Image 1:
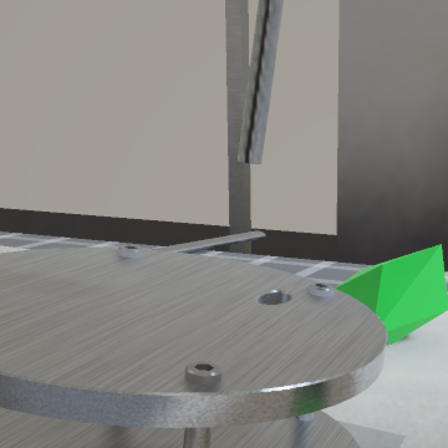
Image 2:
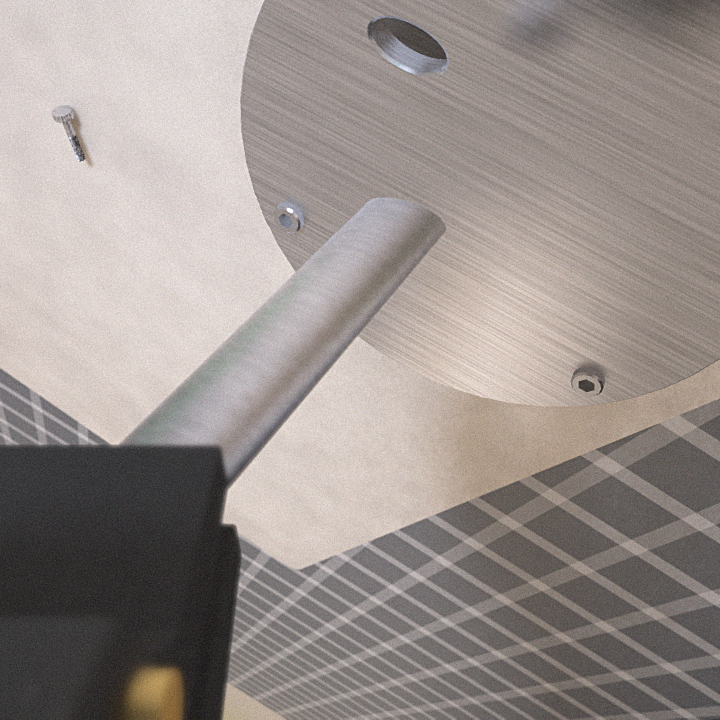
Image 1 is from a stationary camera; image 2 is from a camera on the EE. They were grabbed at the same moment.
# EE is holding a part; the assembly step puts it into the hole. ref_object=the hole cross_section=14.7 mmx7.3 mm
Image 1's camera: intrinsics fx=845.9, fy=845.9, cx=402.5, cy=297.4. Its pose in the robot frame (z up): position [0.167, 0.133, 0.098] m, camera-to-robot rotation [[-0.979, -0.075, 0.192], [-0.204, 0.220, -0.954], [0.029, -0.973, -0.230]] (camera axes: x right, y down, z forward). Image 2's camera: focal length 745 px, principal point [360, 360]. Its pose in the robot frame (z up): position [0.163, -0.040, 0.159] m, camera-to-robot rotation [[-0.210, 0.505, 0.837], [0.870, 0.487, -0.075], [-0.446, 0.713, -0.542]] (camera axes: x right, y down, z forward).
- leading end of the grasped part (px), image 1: [249, 162]
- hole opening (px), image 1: [274, 297]
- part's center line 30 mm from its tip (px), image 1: [267, 28]
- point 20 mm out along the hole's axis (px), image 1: [283, 221]
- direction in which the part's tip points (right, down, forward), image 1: [-0.17, 0.97, 0.17]
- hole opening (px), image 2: [407, 46]
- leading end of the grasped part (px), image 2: [405, 217]
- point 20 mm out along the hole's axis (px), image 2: [359, 95]
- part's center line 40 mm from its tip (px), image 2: [242, 391]
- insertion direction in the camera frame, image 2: [0.42, -0.65, 0.64]
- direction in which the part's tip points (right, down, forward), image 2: [0.49, -0.60, 0.63]
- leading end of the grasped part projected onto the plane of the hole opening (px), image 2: [481, 111]
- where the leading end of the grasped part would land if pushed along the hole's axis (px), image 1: [234, 308]
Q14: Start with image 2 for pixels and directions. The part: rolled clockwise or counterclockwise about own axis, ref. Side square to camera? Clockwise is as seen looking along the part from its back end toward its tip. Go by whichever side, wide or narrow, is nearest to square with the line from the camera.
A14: counterclockwise
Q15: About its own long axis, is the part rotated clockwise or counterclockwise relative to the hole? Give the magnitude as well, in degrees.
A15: counterclockwise, 18.5 deg
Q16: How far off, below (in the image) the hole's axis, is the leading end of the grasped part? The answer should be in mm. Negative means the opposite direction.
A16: 8.8
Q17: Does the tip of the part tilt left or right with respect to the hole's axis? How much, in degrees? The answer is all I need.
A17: right, 4.6 deg
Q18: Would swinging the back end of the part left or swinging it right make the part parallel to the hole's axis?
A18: right
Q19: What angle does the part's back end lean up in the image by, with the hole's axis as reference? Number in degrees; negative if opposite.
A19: 1.4
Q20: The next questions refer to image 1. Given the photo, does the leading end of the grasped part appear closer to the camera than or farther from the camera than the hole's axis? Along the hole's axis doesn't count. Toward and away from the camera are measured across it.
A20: closer
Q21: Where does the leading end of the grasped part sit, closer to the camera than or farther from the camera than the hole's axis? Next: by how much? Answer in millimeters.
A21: closer, 13.9 mm
